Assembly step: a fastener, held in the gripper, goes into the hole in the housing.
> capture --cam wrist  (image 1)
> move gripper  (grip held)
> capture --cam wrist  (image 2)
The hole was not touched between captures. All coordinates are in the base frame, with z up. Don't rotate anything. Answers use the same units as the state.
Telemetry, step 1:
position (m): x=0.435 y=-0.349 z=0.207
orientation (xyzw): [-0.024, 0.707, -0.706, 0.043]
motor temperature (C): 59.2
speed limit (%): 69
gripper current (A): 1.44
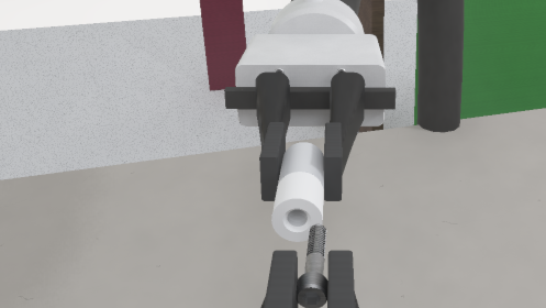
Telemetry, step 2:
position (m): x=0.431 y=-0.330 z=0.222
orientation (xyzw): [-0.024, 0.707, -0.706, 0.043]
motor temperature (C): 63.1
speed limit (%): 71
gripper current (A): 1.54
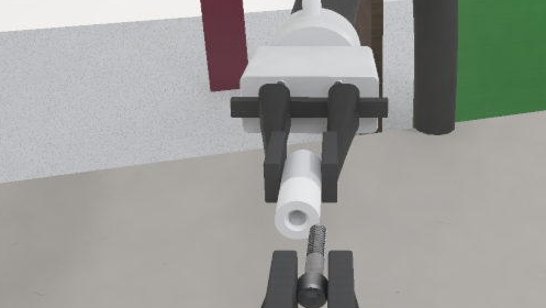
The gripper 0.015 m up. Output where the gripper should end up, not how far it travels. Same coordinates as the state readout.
x=0.431 y=-0.330 z=0.237
